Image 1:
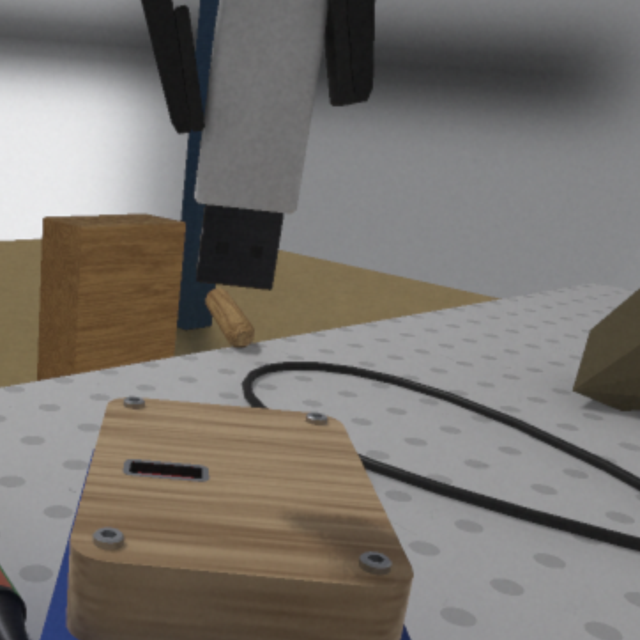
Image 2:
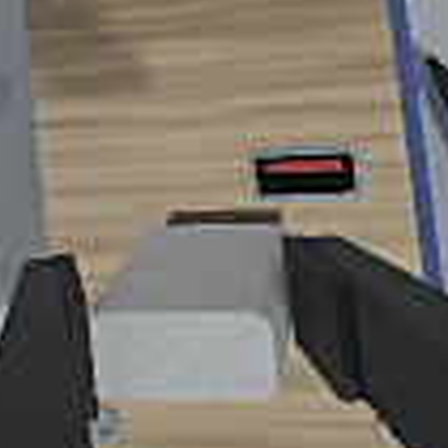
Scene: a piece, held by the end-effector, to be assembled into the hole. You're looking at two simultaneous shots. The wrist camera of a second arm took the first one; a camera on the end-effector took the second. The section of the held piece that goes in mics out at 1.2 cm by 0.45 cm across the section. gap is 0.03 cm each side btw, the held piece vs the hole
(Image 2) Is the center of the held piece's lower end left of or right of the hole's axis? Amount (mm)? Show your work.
Tip at [227, 230], hole at [305, 174]
Gap along the axis ≈ 32.9 mm
Pushed straight in, it lands at [243, 176]
Its miss has a component of 61.4 px left
Scale that way ≈ 7.78 px/mm
Offset = 61.4 / 7.78 = 7.9 mm
=> 7.9 mm left
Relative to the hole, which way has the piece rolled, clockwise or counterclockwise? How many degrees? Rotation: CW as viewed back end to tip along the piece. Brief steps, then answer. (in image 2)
Across its tip, its midline runs from [173, 231] to [283, 228]
Matched to the hole, that would run from [173, 231] to [283, 228]
So it's rolled about 0°
=> 0 degrees
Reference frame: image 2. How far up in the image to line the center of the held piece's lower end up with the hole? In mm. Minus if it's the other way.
+0.7
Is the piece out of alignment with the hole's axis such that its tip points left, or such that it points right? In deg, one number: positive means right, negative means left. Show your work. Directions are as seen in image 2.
Tip at [227, 230]
30 mm back along its center line: [196, 311]
If it were straight, that would be at [206, 303]
The difference has a component of 9.9 px left
At about 11.43 px/mm, that's 9.9 / 11.43 = 0.9 mm
Its back end leans asin(0.9 / 30) = 2° that way, so its tip points right
=> +2
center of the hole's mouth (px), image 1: [166, 470]
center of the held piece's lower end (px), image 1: [233, 284]
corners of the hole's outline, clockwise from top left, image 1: [130, 461], [202, 467], [202, 479], [128, 472]
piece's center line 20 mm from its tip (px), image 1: [251, 152]
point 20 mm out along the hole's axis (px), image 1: [176, 358]
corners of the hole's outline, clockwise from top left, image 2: [254, 157], [352, 152], [357, 192], [258, 196]
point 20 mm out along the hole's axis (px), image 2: [303, 204]
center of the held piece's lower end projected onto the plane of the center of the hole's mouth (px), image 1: [212, 474]
